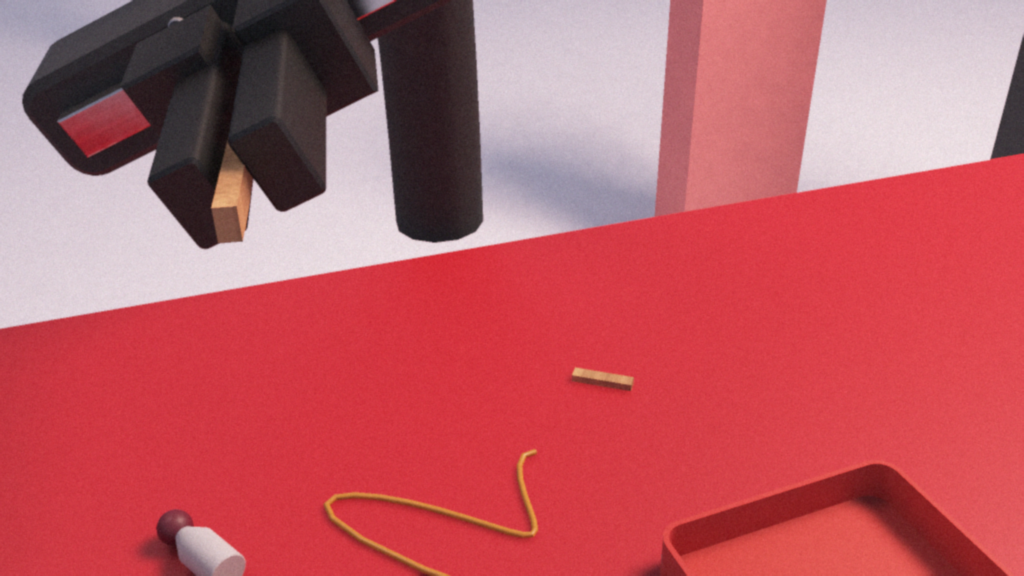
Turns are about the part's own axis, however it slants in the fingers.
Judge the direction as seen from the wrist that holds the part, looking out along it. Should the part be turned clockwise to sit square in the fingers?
yes
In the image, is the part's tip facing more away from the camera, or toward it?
toward
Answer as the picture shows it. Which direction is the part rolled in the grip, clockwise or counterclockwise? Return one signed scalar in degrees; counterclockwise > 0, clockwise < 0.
-24
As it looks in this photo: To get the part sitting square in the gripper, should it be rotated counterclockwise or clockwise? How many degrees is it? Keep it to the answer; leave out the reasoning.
counterclockwise, 24 degrees
